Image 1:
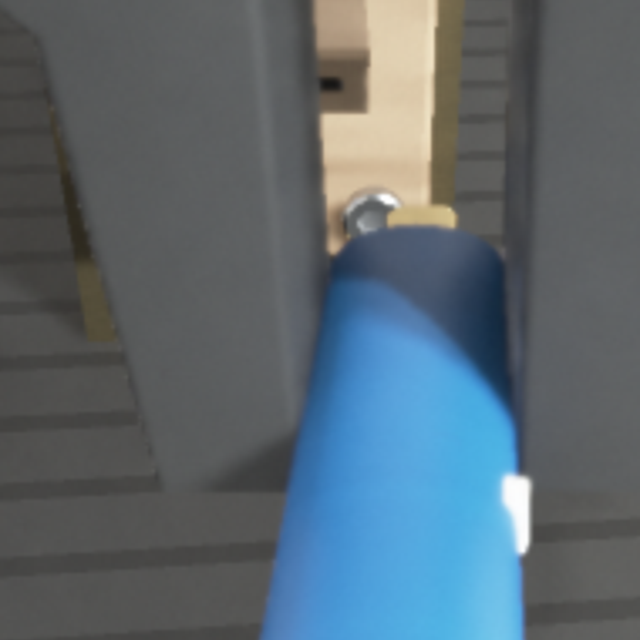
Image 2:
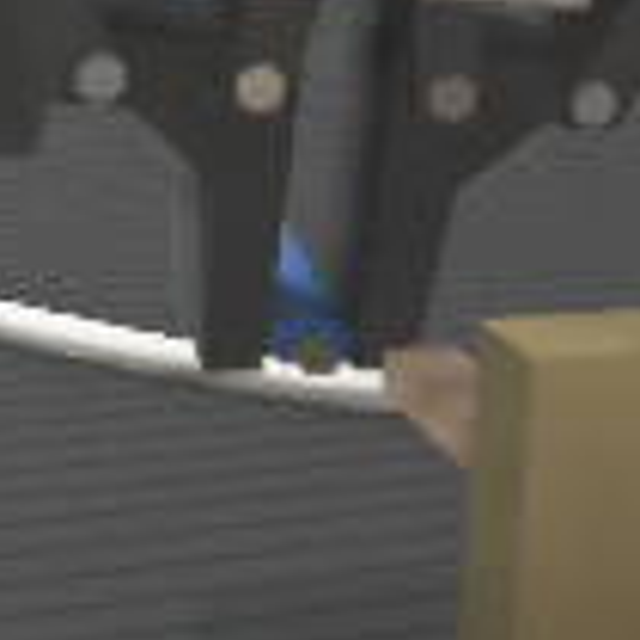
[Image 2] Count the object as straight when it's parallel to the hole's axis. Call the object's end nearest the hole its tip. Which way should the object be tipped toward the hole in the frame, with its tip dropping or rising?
rising

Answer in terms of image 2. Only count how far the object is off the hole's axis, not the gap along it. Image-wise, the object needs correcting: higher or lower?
Higher

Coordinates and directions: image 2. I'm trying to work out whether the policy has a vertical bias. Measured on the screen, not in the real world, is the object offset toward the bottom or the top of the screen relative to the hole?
Bottom

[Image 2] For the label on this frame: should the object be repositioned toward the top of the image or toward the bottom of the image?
Top

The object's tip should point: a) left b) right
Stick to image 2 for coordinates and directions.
b

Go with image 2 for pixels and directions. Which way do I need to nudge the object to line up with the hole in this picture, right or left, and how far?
Right, 6.6 mm

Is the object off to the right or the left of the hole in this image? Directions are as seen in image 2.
The left

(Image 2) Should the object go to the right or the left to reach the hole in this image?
The right
